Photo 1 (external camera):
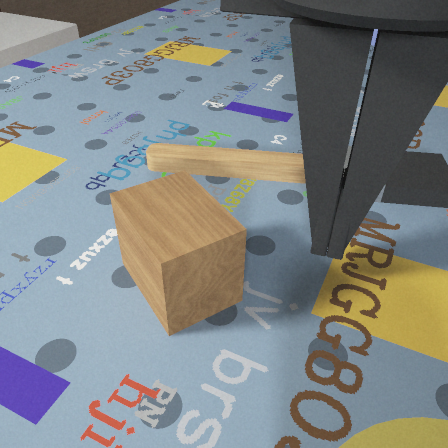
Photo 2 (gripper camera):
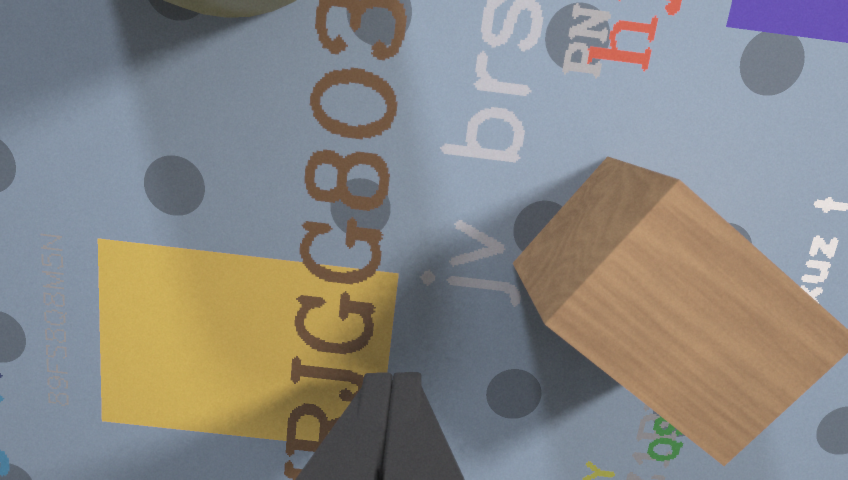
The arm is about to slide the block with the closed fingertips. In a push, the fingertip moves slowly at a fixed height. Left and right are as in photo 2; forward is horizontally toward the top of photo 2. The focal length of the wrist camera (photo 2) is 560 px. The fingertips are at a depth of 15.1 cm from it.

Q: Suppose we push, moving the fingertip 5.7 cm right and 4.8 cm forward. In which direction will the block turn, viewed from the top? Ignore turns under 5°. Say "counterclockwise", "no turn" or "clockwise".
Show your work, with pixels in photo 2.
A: The push goes from (393, 403) to (622, 230).
In photo 2, it goes mostly right.
The center of mass is at (660, 296). Projected to the push's height, it's at (650, 287).
The push's line passes above the center of mass.
Pushing right, above the center of mass, turns it clockwise.
Answer: clockwise

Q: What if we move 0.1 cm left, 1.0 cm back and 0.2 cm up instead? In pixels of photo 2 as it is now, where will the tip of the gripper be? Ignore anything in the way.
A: (390, 441)

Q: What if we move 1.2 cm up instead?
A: (391, 428)

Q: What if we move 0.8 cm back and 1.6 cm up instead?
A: (390, 466)

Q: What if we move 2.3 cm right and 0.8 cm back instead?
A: (479, 429)

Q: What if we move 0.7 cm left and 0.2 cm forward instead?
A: (367, 397)

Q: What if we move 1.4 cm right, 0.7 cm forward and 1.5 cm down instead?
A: (444, 355)
